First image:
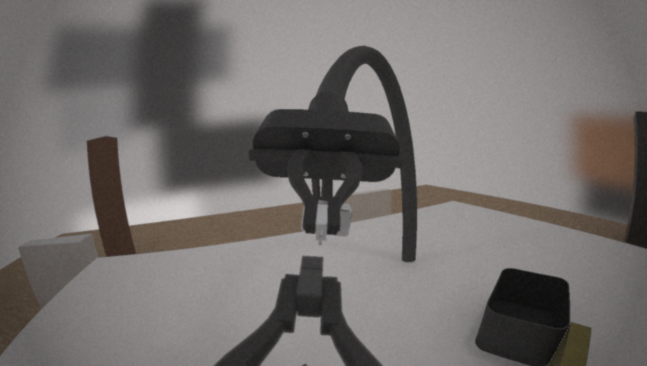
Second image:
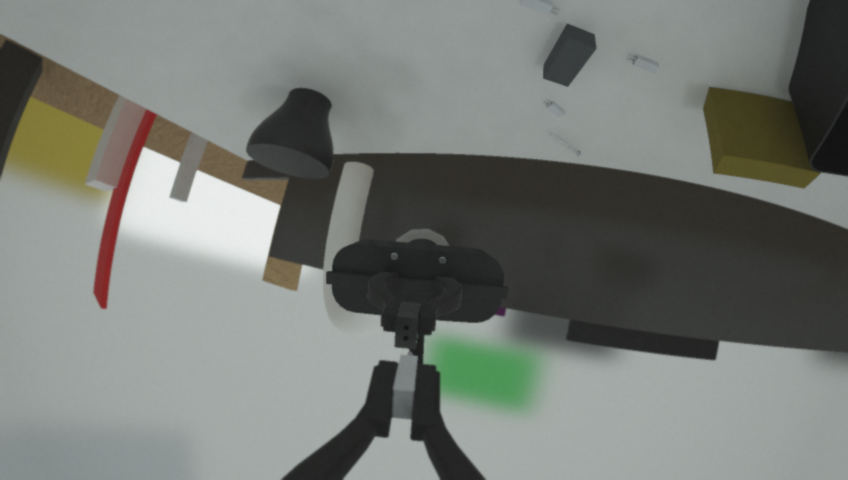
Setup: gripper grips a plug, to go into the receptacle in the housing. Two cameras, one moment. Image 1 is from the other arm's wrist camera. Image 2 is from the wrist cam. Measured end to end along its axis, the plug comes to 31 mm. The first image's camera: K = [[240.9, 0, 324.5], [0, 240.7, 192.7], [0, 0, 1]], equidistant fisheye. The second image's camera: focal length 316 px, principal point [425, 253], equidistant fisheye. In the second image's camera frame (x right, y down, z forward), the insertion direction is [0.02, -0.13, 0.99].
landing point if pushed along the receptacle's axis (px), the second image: [412, 340]
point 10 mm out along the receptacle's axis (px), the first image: [313, 255]
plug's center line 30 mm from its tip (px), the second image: [402, 403]
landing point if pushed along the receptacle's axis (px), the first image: [319, 263]
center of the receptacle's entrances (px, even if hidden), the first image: [312, 268]
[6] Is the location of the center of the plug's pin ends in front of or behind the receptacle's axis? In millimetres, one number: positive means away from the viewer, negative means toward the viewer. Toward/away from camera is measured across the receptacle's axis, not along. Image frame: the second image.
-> 3
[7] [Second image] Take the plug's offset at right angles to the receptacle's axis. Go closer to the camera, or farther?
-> Closer.
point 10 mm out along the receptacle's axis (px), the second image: [404, 342]
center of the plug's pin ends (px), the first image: [320, 240]
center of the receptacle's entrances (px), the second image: [406, 333]
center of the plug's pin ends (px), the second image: [409, 359]
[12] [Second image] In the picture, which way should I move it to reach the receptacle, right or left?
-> left
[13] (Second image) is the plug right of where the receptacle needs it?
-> yes
